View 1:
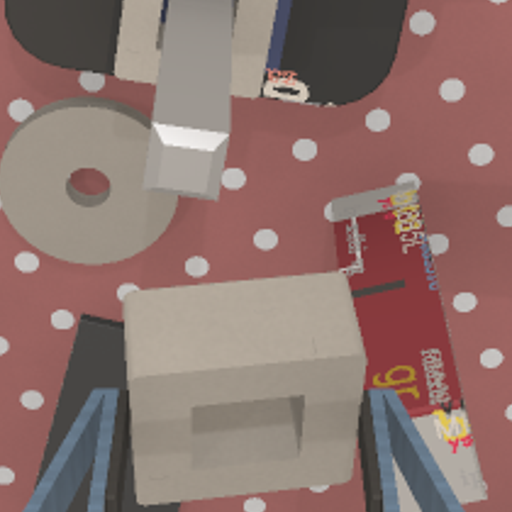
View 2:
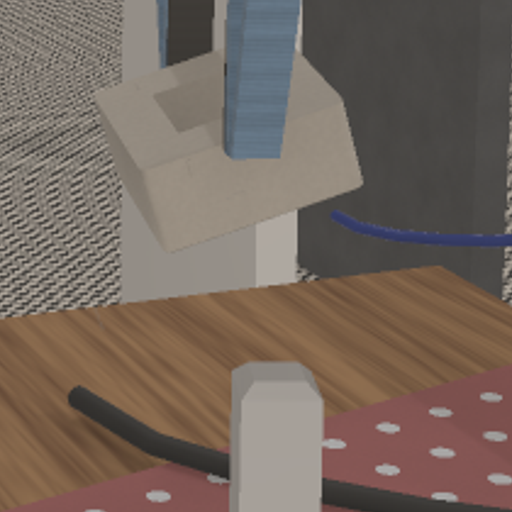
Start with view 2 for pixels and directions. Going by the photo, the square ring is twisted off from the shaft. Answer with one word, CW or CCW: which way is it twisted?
CCW

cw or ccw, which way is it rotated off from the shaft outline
ccw

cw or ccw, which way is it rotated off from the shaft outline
ccw

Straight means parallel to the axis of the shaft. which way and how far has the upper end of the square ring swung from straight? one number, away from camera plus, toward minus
-13°

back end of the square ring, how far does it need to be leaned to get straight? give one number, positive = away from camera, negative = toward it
+13°

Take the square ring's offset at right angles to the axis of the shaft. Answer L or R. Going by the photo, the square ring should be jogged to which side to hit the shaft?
R

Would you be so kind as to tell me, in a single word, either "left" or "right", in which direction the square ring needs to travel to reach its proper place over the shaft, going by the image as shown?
right

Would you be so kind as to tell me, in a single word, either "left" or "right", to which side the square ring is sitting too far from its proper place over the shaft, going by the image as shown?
left

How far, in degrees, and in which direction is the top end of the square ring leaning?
14° to the left

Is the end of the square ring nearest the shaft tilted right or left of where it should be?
right

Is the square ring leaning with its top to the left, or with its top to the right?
Top to the left

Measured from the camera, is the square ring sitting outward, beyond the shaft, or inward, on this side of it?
Inward
